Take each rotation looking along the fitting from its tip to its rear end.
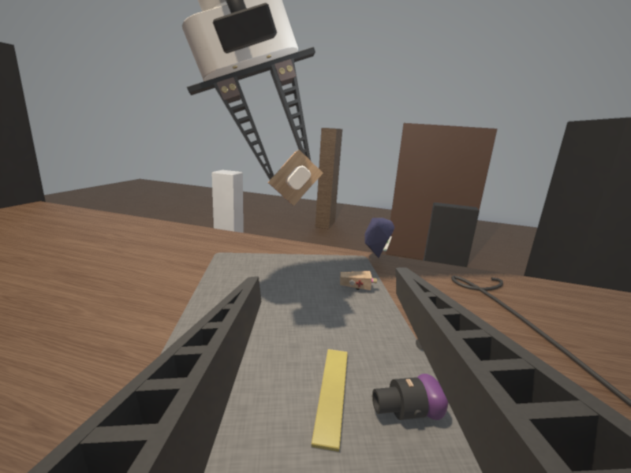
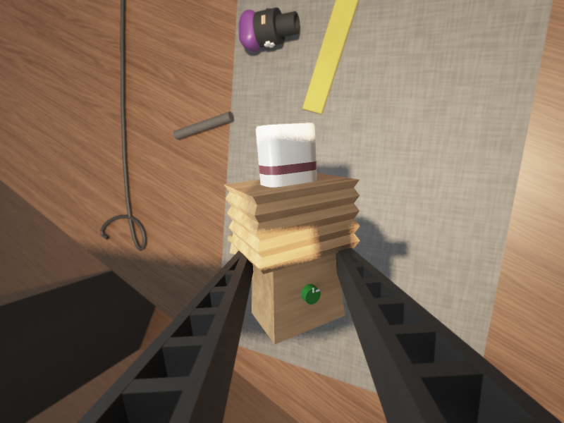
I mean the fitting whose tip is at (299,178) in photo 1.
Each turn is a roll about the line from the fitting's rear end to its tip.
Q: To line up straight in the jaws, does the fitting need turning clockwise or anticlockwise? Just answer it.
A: clockwise
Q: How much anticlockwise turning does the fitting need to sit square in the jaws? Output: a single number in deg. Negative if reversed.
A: -27
